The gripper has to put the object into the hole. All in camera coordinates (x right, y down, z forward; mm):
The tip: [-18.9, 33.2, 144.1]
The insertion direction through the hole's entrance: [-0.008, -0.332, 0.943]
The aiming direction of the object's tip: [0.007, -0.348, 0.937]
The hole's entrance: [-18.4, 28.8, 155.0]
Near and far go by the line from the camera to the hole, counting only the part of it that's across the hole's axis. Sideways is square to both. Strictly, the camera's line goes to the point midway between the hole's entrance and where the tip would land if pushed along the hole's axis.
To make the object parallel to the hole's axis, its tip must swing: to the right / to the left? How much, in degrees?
left, 1°
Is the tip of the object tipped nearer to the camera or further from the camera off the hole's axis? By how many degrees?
nearer, 1°
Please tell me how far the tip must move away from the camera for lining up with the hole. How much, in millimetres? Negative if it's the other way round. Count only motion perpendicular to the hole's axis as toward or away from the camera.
-0.6
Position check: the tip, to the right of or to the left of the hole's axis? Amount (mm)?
left, 0.5 mm
